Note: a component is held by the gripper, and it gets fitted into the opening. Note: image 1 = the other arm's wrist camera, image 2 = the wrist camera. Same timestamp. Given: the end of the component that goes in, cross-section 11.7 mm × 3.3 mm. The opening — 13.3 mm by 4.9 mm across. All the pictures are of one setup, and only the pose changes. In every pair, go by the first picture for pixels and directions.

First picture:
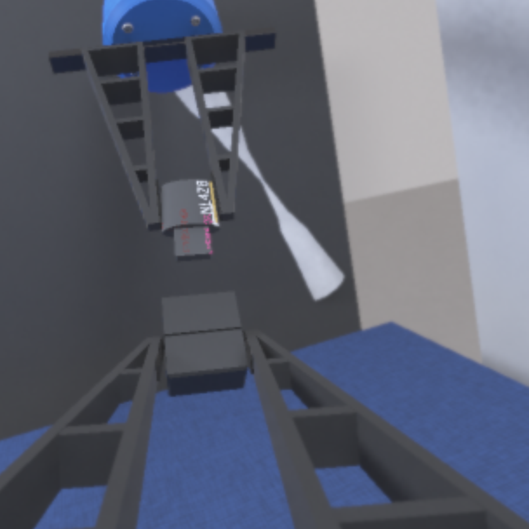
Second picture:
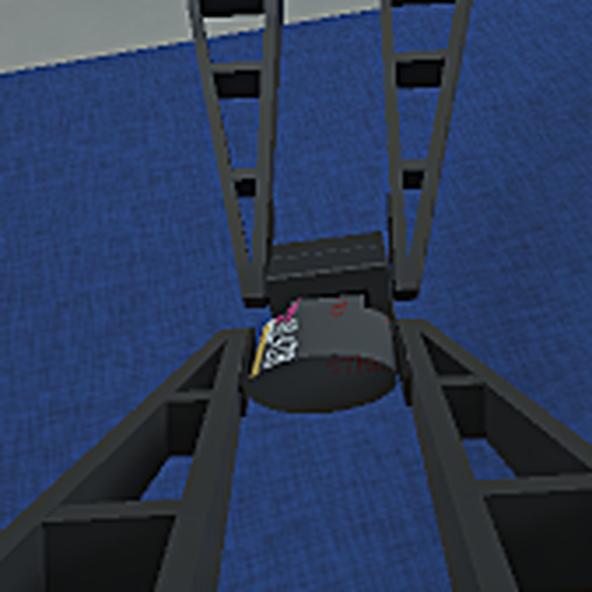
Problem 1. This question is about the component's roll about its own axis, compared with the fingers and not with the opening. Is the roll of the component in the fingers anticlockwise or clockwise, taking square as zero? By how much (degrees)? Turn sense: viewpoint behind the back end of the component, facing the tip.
anticlockwise, 2°
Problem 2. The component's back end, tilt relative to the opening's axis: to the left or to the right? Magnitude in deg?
right, 2°
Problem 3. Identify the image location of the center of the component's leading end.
(193, 257)
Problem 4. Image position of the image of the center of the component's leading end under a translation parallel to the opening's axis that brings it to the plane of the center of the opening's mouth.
(198, 296)
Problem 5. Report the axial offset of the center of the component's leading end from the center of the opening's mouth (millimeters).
14.5 mm

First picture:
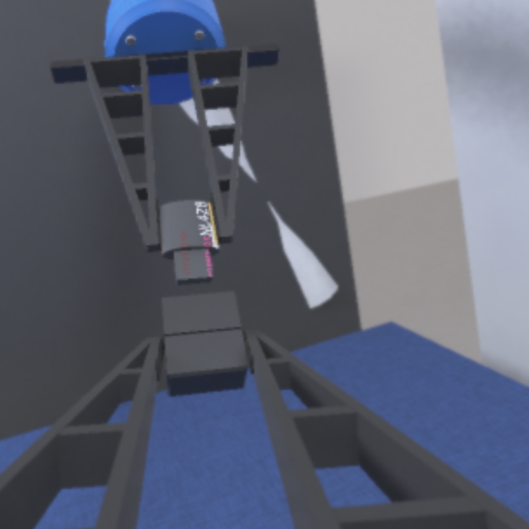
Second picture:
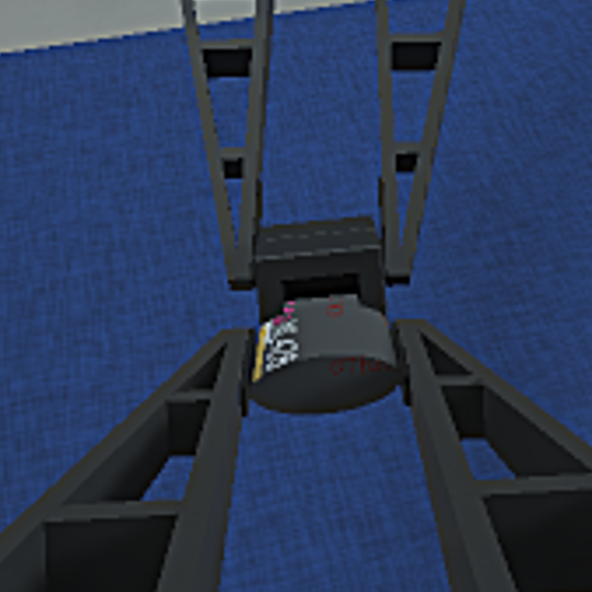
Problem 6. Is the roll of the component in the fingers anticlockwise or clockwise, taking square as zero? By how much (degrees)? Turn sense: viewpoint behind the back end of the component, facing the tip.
anticlockwise, 3°
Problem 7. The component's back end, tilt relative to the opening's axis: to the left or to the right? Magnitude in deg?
0°
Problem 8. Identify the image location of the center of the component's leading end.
(194, 281)
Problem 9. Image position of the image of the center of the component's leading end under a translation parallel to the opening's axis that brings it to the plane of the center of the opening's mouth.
(197, 305)
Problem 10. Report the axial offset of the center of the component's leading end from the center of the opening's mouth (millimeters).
8.8 mm

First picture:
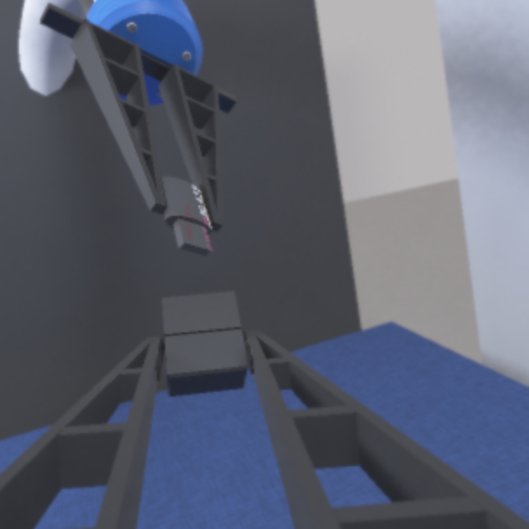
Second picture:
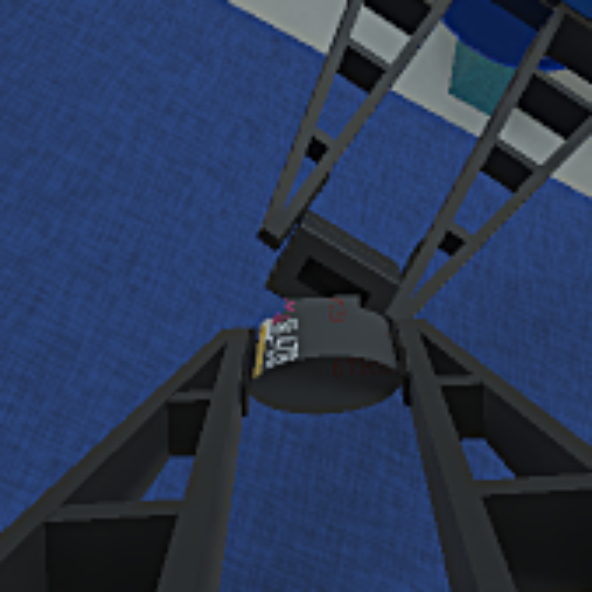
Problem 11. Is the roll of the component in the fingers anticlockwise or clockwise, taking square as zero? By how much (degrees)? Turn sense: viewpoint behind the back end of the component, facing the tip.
0°
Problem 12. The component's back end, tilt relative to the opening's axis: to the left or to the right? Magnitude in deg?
left, 5°
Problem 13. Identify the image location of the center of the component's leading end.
(195, 249)
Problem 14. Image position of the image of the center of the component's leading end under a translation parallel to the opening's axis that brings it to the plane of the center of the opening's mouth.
(202, 304)
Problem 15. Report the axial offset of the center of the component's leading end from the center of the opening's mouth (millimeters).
21.1 mm

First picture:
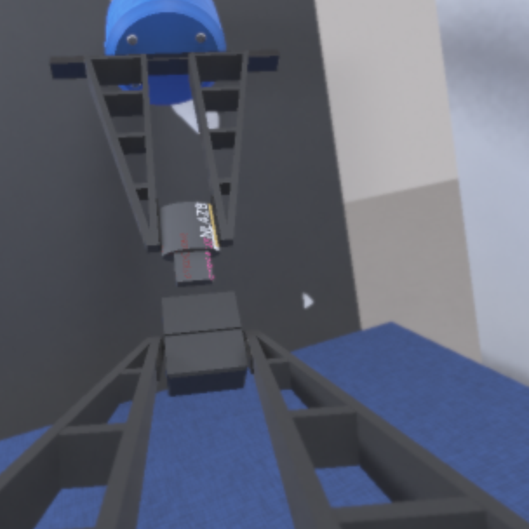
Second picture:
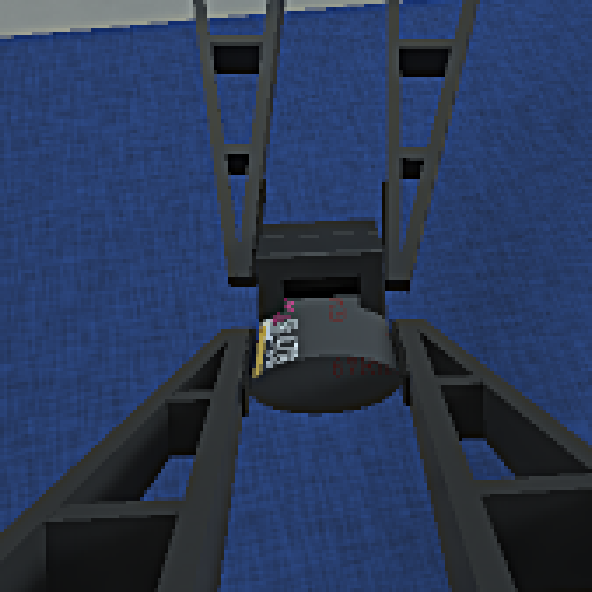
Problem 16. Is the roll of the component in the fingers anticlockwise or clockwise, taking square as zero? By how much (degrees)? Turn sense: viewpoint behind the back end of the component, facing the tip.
0°
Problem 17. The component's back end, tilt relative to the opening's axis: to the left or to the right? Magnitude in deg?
0°
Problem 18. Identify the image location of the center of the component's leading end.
(195, 283)
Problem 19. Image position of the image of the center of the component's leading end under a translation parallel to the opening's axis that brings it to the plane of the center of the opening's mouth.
(197, 305)
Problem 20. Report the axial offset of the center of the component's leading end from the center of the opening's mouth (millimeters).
8.0 mm

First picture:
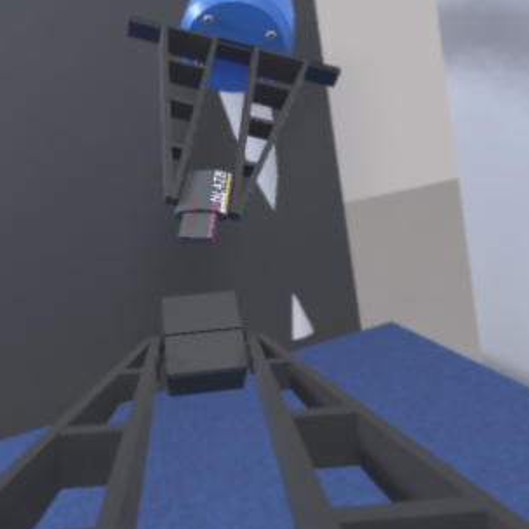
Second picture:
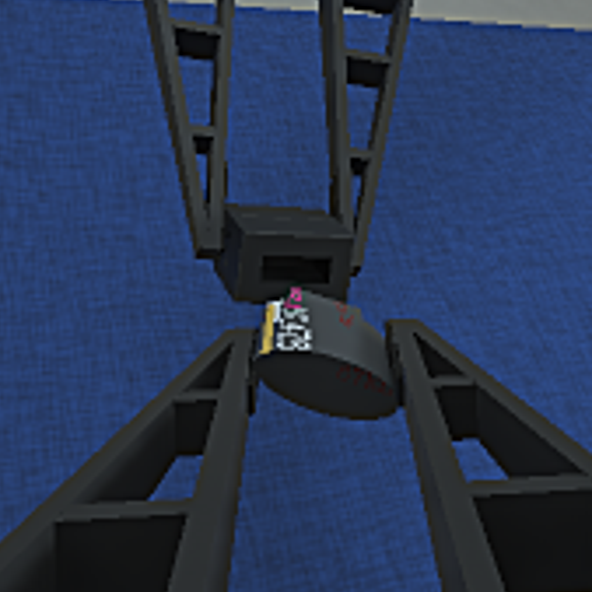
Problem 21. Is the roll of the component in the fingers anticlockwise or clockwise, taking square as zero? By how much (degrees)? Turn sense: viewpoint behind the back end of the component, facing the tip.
clockwise, 20°
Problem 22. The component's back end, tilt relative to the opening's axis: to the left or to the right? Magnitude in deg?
right, 15°
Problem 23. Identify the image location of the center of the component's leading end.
(195, 240)
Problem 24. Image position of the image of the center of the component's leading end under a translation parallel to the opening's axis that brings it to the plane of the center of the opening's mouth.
(204, 303)
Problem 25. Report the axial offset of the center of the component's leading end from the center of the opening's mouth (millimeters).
24.5 mm
